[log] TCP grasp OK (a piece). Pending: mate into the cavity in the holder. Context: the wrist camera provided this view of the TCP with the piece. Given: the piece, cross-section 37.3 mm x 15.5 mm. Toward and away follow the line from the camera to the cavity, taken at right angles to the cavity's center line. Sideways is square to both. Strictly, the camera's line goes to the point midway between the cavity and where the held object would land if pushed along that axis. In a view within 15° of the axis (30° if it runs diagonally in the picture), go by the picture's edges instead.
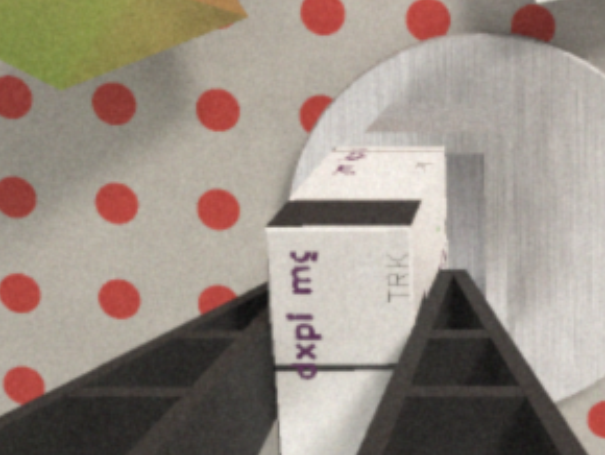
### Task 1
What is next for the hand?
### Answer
Move the piece 5.8 mm to the right and 4.8 mm further from the camera. Then guide it straight in.
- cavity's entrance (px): [437, 263]
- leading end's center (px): [394, 271]
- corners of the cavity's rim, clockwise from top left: [385, 153], [483, 153], [487, 368], [393, 368]
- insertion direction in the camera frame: [0.00, -0.21, 0.98]
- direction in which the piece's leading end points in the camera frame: [-0.02, -0.21, 0.98]
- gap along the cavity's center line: 23.0 mm
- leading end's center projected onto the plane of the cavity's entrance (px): [415, 225]
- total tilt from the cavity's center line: 0.9 degrees
